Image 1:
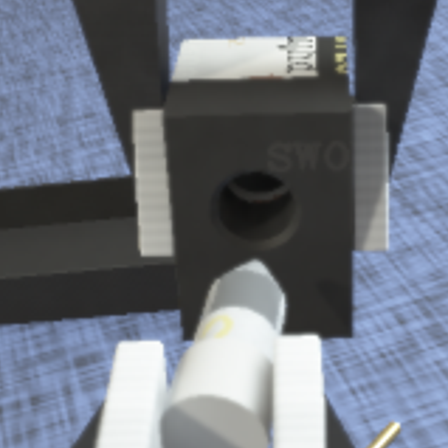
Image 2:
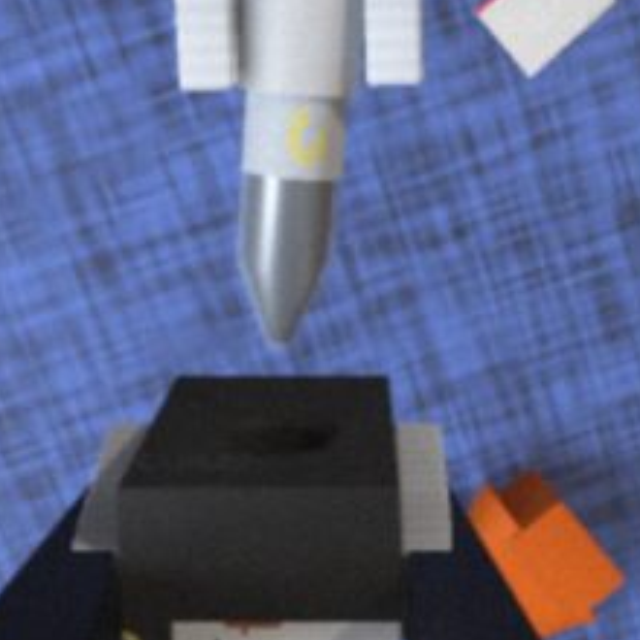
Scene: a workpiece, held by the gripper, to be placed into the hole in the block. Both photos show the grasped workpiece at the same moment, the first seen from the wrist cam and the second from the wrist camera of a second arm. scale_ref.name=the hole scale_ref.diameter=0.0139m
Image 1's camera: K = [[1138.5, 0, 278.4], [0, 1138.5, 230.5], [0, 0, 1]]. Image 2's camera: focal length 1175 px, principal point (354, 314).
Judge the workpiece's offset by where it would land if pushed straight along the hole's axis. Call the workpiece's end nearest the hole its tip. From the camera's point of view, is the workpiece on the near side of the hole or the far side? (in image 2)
The far side.

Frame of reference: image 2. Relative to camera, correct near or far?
Near

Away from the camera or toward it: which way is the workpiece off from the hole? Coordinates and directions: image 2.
away

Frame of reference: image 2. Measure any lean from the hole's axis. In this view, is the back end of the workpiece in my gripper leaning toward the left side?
No

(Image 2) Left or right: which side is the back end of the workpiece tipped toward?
Right

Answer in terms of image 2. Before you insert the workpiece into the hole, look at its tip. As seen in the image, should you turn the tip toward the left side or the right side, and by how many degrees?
The right side, 5 degrees
